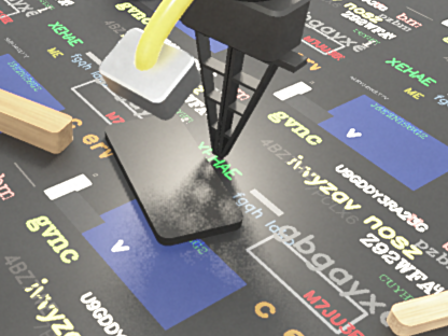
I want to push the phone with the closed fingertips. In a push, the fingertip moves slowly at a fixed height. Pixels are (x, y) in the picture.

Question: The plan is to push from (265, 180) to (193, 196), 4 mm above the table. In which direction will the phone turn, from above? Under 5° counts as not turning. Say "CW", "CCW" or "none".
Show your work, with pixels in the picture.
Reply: In the picture, it goes mostly left.
The center of mass is at (169, 173).
The push's line passes below the center of mass.
Pushing left, below the center of mass, turns it clockwise.
Answer: CW
